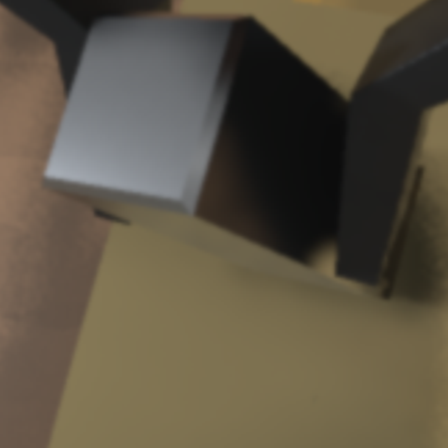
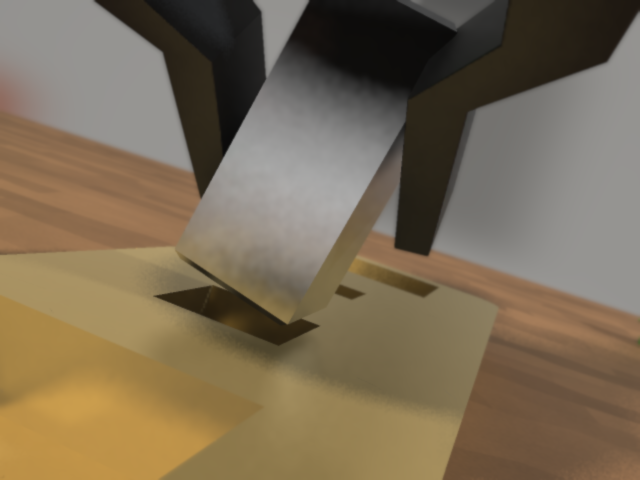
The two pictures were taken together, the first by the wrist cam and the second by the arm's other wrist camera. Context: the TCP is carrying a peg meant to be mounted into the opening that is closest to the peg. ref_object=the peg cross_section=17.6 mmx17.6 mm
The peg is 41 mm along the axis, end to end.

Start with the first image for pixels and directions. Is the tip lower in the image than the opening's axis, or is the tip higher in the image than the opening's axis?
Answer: lower

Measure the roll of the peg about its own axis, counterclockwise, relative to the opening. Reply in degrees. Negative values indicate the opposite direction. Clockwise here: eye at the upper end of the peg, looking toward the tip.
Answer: 1

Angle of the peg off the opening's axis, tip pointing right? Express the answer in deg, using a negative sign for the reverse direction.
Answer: 12

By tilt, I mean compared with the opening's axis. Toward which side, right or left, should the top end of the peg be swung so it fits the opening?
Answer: right

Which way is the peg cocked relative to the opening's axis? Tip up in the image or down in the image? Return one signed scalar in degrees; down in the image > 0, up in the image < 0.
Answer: 4

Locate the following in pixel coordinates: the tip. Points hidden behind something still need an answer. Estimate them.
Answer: (334, 217)

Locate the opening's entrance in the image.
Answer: (341, 217)

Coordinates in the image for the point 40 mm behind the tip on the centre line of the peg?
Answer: (143, 105)

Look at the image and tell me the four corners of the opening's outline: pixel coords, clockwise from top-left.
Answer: (295, 139), (425, 166), (389, 300), (259, 266)

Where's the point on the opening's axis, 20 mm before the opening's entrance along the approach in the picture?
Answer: (304, 179)

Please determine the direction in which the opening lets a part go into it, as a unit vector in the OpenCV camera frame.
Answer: [0.30, 0.16, 0.94]

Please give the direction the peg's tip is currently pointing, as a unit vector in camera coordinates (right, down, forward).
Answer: [0.49, 0.21, 0.84]

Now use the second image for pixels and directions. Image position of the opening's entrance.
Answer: (242, 311)

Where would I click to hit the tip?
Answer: (252, 286)

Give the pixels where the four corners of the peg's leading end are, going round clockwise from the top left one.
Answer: (180, 258), (229, 253), (316, 310), (280, 325)

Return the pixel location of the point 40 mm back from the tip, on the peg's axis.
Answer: (401, 22)

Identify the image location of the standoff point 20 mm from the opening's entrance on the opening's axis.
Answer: (285, 170)

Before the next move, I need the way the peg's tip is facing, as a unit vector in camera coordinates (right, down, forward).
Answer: [-0.49, 0.86, 0.15]

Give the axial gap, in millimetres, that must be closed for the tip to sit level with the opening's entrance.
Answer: 4 mm

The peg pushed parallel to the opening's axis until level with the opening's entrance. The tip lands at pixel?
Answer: (244, 311)

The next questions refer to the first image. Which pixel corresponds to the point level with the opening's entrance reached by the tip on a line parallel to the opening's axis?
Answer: (339, 223)

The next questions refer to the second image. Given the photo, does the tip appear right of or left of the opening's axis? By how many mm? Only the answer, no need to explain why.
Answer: 0 mm
